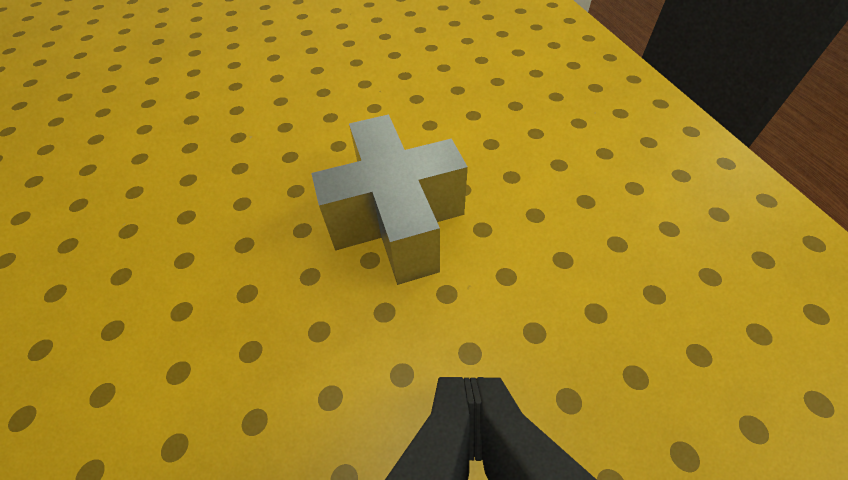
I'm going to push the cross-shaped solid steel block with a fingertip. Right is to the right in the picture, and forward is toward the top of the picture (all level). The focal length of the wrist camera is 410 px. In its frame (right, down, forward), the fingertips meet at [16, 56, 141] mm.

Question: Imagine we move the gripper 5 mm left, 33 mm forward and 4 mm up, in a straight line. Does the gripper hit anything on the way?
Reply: No
